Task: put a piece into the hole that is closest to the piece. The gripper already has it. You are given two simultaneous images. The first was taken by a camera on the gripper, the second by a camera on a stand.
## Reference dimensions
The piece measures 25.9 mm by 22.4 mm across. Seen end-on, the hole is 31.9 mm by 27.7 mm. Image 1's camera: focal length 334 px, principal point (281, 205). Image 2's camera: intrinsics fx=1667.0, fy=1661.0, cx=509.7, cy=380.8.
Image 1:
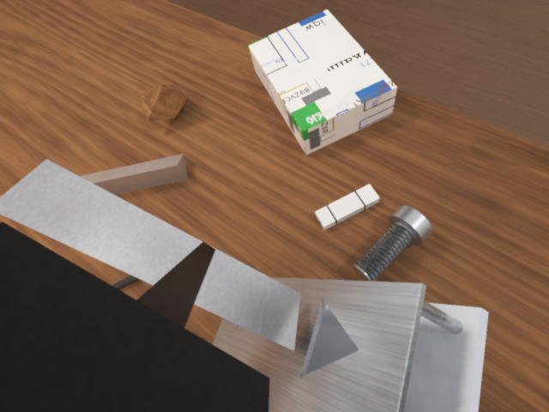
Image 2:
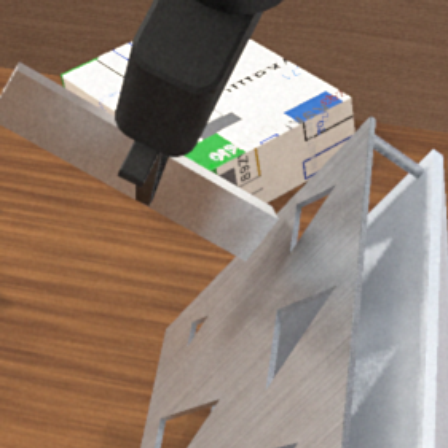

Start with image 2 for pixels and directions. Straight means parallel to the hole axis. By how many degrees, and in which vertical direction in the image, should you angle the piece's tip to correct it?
2.9° down

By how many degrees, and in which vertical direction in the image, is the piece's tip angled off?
2.9° up

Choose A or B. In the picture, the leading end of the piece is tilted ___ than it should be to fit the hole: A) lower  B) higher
B

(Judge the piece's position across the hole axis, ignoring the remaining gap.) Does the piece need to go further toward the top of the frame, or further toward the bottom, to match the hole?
Further toward the top

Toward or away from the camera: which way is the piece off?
Away from the camera

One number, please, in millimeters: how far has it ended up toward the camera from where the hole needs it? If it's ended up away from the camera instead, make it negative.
-10 mm

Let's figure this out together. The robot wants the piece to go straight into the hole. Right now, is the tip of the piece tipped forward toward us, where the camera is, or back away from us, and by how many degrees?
Forward toward us, 5.9 degrees.

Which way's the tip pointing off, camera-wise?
Toward the camera.

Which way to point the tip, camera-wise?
Away from the camera.
